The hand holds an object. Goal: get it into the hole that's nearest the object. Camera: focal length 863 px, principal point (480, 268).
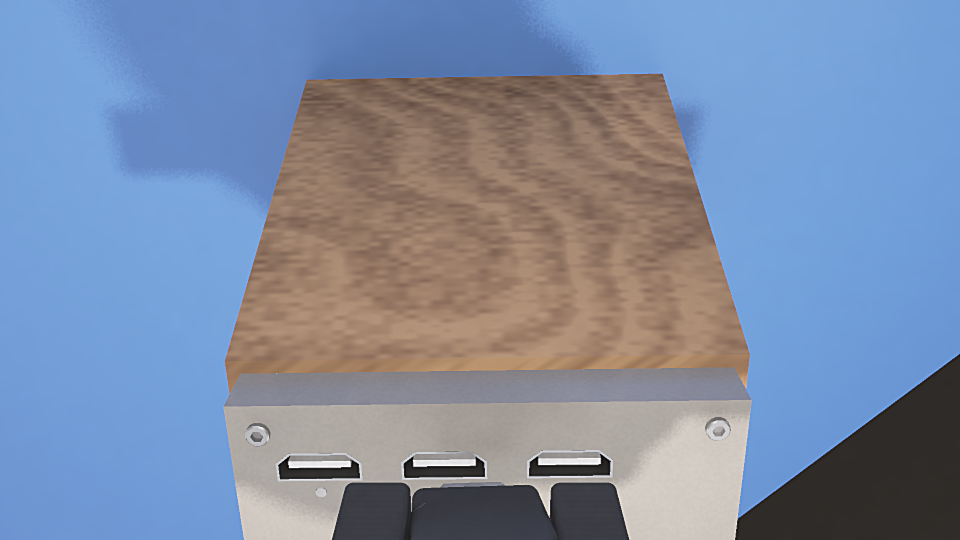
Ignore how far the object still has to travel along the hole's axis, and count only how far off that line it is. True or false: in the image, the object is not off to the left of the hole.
True
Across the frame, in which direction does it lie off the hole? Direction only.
right
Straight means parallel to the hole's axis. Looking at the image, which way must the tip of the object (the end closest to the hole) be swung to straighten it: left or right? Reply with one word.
right
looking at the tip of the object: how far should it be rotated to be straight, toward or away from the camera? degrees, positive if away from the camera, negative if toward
-20°
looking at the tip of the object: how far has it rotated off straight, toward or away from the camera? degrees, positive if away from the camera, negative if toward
+20°
